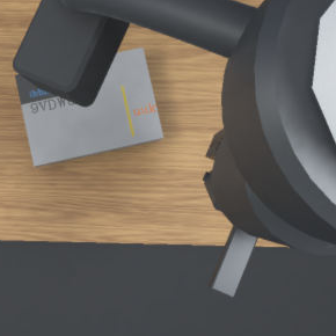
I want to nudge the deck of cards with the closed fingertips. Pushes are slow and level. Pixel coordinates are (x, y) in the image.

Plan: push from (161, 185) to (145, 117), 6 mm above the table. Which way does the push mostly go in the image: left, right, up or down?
up

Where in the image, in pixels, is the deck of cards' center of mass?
(89, 108)

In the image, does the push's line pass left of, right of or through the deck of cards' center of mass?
Right of it

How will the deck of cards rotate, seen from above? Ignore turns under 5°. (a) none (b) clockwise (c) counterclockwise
c
